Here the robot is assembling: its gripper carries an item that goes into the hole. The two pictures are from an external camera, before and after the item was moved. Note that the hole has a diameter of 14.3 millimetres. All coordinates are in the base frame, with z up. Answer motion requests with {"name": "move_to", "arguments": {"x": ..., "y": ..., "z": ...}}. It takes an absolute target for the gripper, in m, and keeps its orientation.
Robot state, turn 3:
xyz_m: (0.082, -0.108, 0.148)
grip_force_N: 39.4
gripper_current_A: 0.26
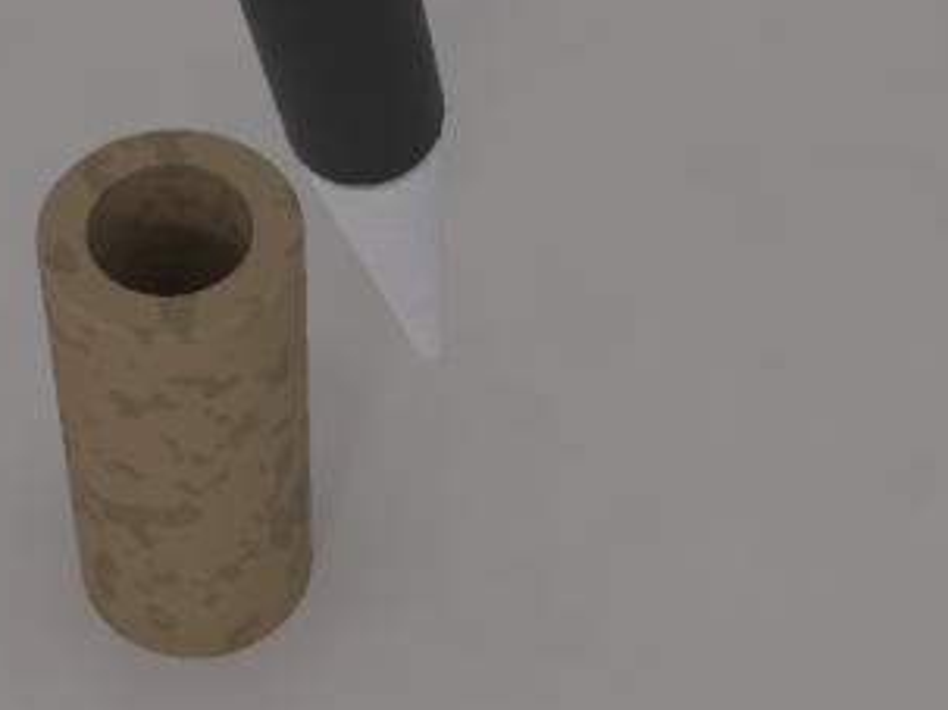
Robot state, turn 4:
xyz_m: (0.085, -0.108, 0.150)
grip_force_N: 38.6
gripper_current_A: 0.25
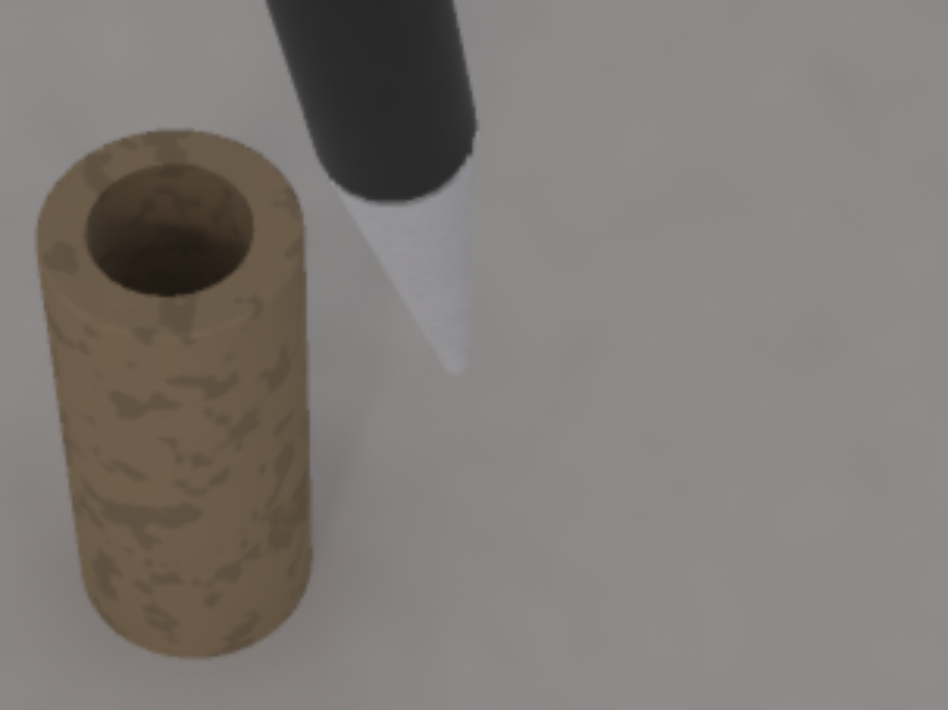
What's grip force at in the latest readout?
38.6 N
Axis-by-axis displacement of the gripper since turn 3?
(0.003, 0.000, 0.002)
